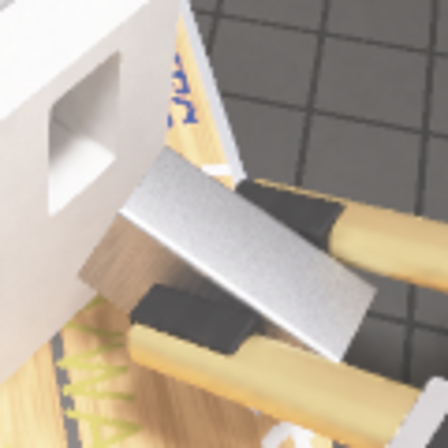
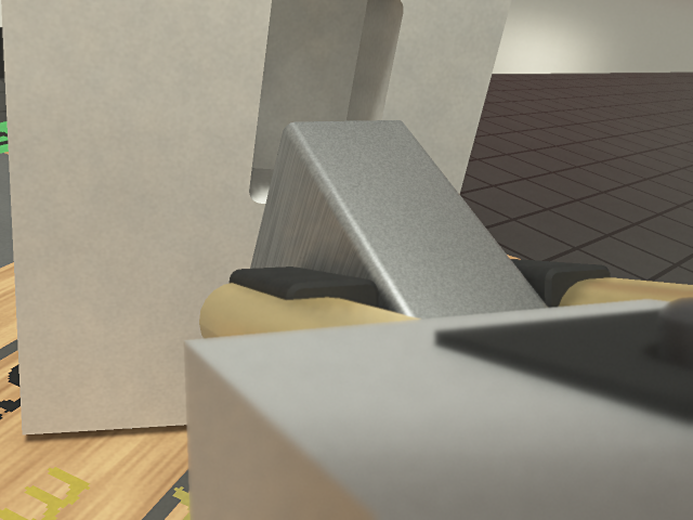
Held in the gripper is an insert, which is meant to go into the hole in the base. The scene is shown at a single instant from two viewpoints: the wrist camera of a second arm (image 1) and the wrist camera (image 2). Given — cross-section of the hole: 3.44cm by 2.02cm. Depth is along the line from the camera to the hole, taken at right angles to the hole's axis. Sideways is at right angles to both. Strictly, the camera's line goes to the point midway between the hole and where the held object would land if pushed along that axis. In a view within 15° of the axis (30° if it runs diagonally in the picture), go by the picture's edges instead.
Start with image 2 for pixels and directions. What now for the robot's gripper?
Swing the insert's tail end 8° to the left and 19° toward the top of the picture, pivoting on its leading end. Shift the insert 3.7 mm to the right and 13.4 mm toward the top of the picture. Then push it straight in.

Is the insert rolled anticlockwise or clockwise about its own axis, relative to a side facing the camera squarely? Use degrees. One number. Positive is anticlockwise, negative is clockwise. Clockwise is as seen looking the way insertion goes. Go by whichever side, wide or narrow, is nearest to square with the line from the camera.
-35

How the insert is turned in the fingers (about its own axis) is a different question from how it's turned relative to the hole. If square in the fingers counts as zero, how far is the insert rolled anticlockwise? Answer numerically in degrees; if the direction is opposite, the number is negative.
-1
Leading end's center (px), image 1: [119, 212]
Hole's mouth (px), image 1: [83, 135]
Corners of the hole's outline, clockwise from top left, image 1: [48, 106], [121, 46], [114, 160], [48, 219]
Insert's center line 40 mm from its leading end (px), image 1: [295, 335]
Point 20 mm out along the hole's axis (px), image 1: [165, 192]
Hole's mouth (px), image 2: [323, 104]
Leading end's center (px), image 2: [320, 212]
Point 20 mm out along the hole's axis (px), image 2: [363, 145]
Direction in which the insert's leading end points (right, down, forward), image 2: [-0.40, -0.70, 0.59]
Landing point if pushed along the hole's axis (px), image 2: [303, 186]
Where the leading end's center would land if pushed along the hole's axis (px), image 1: [78, 182]

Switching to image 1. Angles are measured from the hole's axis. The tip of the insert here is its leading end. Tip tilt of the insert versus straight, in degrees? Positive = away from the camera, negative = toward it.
-21°
